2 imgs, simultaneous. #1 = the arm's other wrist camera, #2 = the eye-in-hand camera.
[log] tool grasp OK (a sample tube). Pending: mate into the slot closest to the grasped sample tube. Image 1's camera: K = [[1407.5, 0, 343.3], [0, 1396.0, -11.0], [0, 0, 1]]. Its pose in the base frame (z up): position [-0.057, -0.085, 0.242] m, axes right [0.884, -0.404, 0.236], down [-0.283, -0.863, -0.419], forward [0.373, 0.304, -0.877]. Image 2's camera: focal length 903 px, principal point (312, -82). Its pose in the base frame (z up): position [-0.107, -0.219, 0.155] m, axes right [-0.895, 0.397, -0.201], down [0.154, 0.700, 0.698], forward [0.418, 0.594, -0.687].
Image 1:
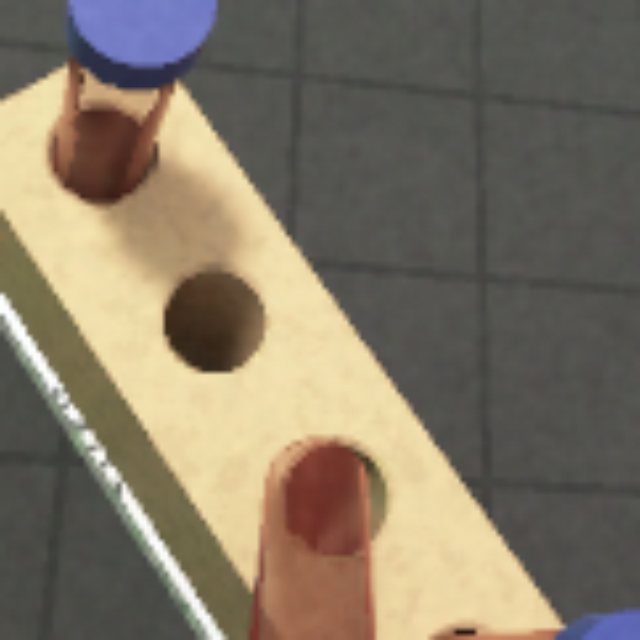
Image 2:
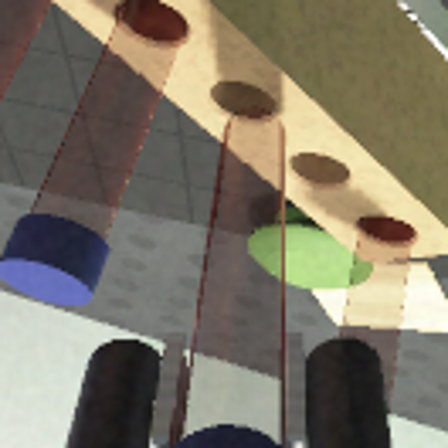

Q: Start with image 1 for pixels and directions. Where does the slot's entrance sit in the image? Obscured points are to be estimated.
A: (338, 498)
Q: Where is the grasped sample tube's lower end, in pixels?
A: (316, 483)
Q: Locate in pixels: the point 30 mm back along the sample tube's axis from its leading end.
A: (313, 618)
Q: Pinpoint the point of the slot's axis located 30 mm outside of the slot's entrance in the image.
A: (401, 472)
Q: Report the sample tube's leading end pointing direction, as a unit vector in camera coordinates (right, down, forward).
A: [-0.01, -0.12, 0.99]
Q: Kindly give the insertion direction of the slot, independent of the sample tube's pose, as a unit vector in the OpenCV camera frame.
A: [-0.24, 0.42, 0.88]
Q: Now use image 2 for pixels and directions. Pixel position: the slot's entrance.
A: (241, 103)
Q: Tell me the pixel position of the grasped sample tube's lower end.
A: (254, 134)
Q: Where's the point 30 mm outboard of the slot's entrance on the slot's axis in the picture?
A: (200, 238)
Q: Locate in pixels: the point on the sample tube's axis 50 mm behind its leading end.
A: (242, 287)
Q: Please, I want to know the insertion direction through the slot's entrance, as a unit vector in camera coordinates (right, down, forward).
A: [0.20, -0.70, 0.69]
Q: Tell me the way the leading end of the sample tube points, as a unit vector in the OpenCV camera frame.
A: [-0.03, -0.23, 0.97]
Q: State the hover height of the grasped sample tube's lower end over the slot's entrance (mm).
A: 6.0 mm
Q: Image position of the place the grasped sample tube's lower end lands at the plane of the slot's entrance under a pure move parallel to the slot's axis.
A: (261, 109)
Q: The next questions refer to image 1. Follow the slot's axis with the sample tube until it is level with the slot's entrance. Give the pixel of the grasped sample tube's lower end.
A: (306, 488)
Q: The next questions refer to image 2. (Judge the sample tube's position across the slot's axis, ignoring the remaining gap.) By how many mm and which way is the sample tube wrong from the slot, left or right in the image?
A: 4.4 mm right
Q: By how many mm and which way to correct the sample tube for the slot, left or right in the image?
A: 4.4 mm left
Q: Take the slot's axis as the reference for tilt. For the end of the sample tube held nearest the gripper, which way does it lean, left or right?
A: right
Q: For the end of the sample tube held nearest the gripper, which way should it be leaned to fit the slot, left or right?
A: left
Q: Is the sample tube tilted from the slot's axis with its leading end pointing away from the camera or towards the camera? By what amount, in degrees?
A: away, 34°
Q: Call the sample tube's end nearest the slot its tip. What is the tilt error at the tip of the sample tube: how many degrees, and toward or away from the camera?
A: 34° away from the camera
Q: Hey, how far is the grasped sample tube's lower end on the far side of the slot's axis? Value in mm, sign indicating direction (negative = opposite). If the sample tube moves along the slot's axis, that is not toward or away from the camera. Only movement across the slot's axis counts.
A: 0.4
